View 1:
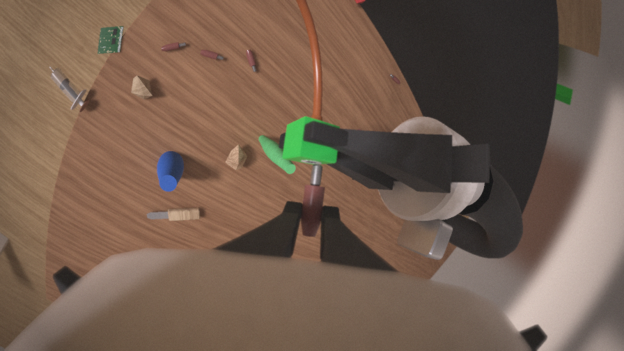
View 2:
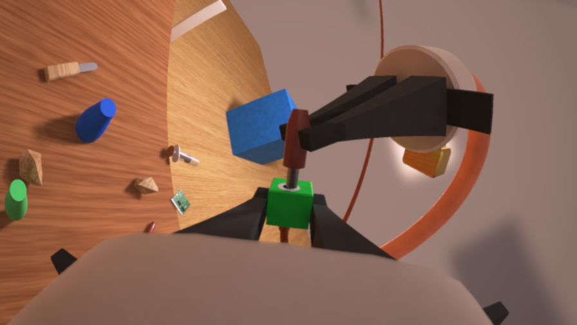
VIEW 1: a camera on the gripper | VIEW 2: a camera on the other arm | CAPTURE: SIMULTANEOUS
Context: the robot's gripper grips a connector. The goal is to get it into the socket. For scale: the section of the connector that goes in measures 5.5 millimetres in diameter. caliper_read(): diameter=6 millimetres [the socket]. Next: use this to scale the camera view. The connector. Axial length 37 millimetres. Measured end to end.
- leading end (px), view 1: (317, 164)
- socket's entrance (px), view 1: (311, 162)
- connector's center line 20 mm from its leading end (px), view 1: (312, 203)
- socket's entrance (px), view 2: (288, 186)
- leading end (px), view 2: (291, 187)
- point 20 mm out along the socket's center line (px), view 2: (293, 147)
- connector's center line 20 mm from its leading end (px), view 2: (296, 146)
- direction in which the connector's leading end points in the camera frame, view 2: [-0.11, 0.97, 0.24]
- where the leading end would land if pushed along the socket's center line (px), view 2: (291, 189)
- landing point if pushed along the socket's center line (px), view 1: (317, 163)
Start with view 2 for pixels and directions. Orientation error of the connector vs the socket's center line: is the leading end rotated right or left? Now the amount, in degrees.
0.0°
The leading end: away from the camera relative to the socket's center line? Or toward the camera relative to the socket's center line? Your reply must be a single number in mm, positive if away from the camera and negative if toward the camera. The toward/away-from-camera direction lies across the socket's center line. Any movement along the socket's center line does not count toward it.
-3.3
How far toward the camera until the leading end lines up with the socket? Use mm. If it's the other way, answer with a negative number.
-3.3
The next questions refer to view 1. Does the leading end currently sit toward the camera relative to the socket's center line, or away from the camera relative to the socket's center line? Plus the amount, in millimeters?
0.6 mm away
